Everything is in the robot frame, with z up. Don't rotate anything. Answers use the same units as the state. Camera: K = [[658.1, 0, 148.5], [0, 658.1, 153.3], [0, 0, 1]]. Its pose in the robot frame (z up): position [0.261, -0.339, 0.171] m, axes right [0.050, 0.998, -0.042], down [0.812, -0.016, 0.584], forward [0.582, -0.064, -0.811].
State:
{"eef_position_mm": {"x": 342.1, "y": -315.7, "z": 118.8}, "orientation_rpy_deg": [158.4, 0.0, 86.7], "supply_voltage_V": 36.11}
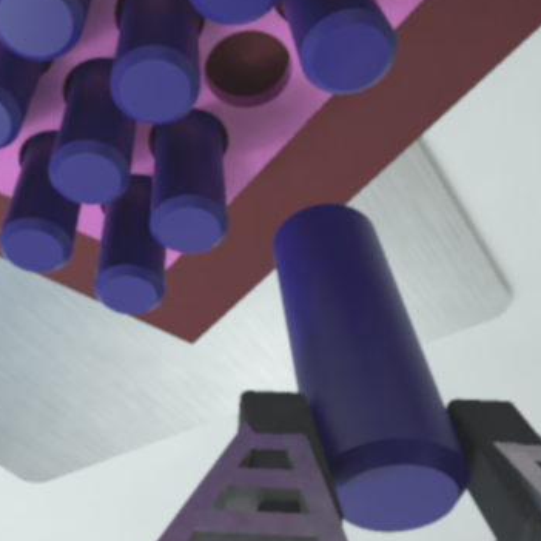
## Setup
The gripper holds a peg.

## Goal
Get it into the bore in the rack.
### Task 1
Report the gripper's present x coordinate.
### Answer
342.1 mm
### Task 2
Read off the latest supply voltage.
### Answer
36.11 V
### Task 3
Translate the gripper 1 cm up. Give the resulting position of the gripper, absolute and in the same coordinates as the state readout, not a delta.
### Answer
{"x": 342.1, "y": -315.7, "z": 128.8}
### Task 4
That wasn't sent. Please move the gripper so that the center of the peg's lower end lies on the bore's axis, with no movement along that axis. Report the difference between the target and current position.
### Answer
{"x": -1.3, "y": -8.5, "z": 0.0}
